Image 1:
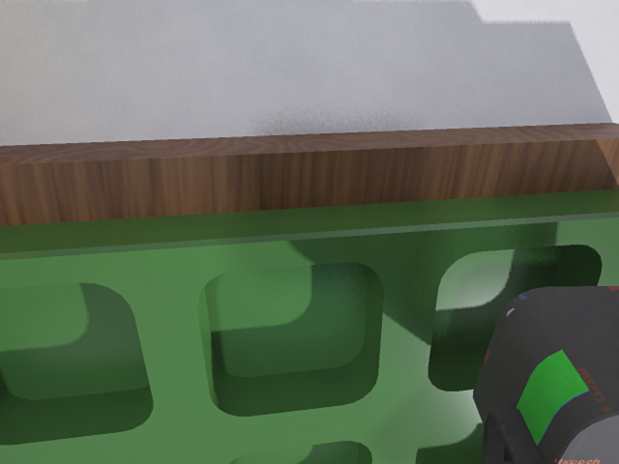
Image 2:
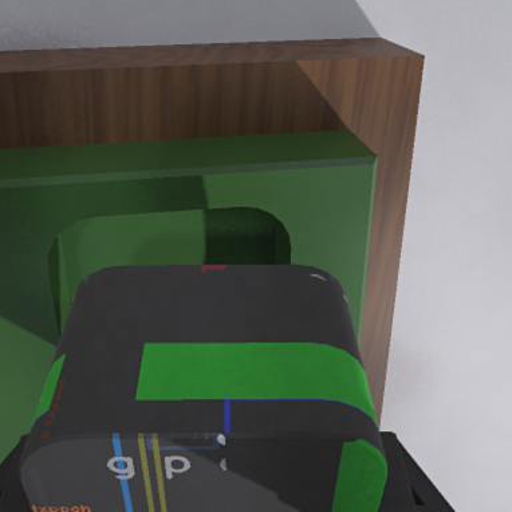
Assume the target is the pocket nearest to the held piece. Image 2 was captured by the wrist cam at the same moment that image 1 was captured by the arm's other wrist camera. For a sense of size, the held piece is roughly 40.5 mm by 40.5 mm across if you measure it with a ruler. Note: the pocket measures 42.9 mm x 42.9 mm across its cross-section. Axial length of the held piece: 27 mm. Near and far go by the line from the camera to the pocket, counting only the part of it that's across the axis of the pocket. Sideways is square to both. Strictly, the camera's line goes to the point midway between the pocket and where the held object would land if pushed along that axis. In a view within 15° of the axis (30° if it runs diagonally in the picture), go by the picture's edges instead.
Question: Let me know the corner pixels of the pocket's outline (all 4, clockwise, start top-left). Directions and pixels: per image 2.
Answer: (39, 220), (292, 202), (286, 392), (72, 416)

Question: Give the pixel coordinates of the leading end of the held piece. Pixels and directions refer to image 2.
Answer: (212, 359)

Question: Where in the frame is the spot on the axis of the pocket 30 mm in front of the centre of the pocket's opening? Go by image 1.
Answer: (605, 417)

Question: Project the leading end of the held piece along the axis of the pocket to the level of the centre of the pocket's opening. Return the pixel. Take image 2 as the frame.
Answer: (204, 305)

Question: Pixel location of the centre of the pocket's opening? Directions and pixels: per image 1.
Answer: (512, 322)

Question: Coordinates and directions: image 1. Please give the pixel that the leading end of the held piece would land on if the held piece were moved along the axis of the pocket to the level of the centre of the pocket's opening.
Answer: (532, 315)

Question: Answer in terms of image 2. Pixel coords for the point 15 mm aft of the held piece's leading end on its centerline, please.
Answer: (209, 445)

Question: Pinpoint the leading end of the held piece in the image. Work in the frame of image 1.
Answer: (574, 354)

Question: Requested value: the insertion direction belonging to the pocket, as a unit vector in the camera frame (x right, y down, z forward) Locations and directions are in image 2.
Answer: [-0.14, -0.40, 0.91]

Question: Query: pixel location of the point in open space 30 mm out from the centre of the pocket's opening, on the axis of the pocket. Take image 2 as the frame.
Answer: (186, 447)

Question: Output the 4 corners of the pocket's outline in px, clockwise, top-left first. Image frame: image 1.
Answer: (442, 254), (611, 241), (568, 378), (424, 395)

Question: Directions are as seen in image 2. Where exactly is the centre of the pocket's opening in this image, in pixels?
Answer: (176, 315)

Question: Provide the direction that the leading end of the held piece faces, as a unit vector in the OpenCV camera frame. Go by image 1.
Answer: [-0.01, -0.54, 0.84]

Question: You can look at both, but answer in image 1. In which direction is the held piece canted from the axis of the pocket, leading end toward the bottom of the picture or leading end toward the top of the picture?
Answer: up

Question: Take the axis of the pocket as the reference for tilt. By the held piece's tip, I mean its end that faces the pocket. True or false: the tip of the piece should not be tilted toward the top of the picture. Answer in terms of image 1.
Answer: True

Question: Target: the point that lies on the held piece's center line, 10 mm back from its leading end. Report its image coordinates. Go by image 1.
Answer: (602, 393)

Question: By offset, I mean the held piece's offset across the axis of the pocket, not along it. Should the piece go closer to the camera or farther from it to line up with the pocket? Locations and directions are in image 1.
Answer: Closer
